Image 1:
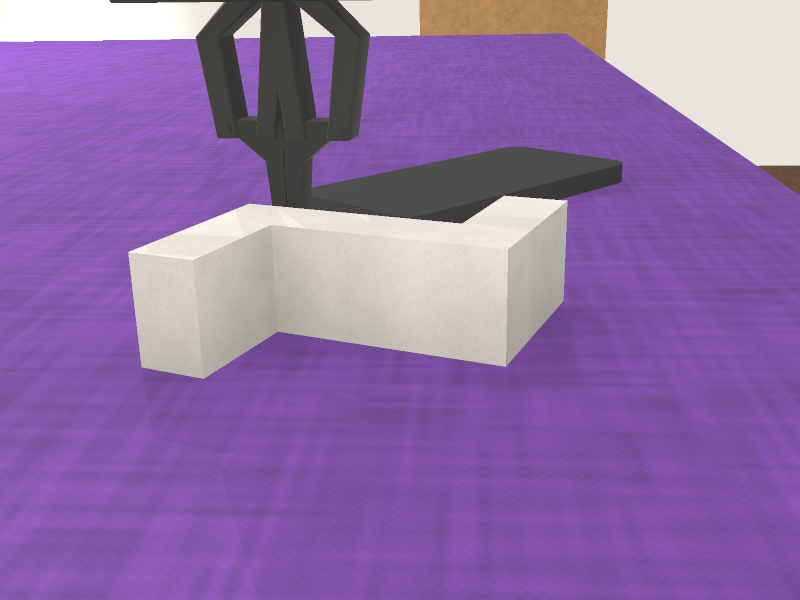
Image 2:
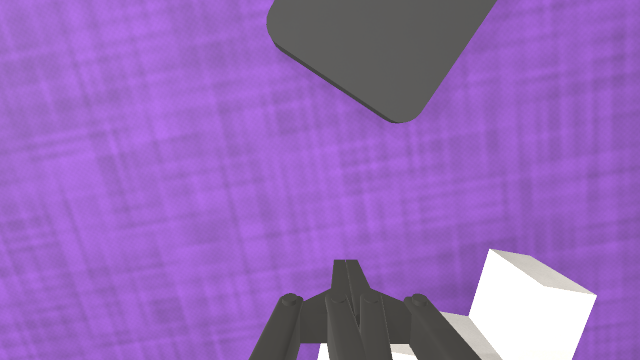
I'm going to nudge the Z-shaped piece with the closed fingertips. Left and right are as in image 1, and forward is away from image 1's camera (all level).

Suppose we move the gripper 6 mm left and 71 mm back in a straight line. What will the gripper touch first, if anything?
The Z-shaped piece
